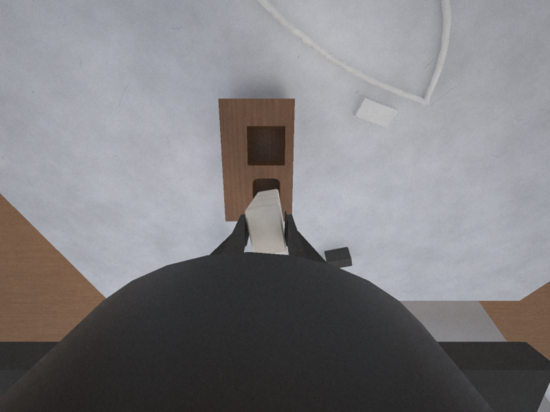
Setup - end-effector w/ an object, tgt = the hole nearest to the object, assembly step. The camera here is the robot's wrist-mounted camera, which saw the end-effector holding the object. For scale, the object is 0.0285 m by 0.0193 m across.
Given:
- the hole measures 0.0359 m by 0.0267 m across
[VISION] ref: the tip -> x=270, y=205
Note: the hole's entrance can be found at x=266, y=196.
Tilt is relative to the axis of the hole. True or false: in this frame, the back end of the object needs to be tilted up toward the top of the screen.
False
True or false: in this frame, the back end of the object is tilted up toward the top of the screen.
True
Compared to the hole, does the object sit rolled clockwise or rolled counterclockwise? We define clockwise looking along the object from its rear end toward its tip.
Counterclockwise
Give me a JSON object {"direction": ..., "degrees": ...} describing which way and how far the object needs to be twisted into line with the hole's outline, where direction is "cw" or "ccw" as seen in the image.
{"direction": "cw", "degrees": 10.1}
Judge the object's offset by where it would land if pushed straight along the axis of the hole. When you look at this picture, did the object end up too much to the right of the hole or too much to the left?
right
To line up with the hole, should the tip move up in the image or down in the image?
Up
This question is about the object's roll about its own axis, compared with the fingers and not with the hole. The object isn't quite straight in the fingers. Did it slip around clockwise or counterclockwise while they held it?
It slipped around counterclockwise, 10.0 degrees.
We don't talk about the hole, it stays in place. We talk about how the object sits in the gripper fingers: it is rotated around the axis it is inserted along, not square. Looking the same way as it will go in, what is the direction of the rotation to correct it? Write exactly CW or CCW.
CW
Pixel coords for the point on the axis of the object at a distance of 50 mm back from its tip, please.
x=268, y=218
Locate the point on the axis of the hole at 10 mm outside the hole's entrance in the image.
x=266, y=199
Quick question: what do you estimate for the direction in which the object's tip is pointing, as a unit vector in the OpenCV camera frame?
[0.02, -0.16, 0.99]
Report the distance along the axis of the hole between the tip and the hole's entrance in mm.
Can't tell exactly from nearly end-on: probably 0 to 20 mm. A side view would settle it.
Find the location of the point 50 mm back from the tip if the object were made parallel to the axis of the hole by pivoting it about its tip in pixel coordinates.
x=269, y=225
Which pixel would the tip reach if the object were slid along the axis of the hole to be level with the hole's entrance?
x=270, y=201
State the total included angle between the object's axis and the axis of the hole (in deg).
6.2°
